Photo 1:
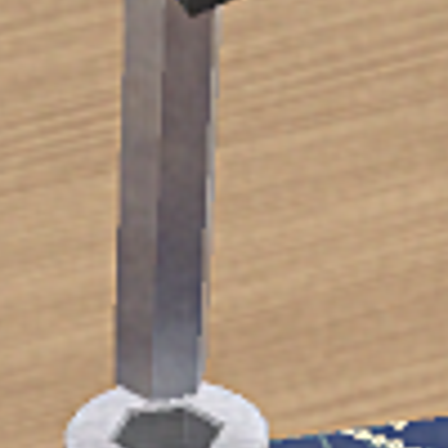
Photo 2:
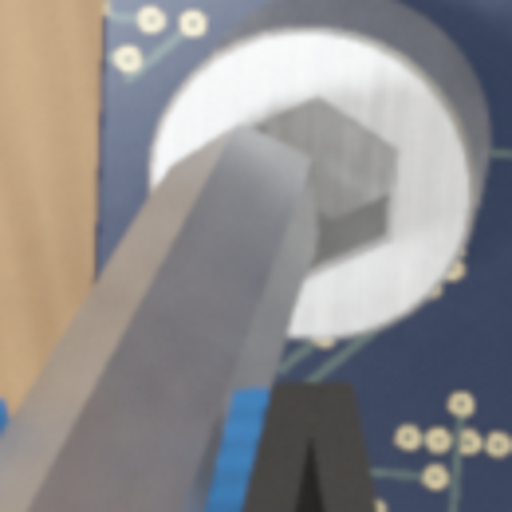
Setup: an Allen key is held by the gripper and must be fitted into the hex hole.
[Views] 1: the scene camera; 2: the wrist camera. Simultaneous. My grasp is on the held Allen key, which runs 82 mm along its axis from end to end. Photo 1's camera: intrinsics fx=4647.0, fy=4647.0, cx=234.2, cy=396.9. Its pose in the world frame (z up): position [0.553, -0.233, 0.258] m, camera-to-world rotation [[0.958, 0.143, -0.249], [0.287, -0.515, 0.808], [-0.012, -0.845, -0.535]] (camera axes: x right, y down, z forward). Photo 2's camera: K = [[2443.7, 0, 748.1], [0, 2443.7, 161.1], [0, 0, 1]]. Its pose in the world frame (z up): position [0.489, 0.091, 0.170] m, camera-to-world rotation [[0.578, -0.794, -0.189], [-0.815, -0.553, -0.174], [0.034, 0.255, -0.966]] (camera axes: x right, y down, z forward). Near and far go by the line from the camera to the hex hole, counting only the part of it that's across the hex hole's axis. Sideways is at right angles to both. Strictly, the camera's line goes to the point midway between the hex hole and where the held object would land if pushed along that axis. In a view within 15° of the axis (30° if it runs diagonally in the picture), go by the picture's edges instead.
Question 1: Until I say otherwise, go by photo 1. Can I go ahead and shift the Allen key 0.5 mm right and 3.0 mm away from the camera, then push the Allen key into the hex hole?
Not yet. That move goes the wrong way. Swing the Allen key's tail end 3° left and 3° away from the camera, pivoting on its leading end. Turn it 7° clockwise, as seen from its tail end. Move the Allen key 0.5 mm right and 3.0 mm towards the camera. Then push it straight in.
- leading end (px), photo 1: x=159, y=379
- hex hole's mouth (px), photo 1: x=167, y=431
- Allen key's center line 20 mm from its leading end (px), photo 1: x=167, y=182
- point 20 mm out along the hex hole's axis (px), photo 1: x=162, y=230
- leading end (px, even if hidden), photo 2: x=245, y=199
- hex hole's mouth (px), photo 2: x=312, y=188
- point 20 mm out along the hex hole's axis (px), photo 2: x=252, y=303
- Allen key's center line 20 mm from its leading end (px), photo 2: x=196, y=304
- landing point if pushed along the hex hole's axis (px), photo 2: x=256, y=181
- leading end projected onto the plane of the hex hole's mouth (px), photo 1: x=160, y=413

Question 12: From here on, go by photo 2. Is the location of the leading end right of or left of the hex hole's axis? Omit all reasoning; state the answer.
left

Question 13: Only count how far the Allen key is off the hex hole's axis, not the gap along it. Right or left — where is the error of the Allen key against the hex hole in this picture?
Left
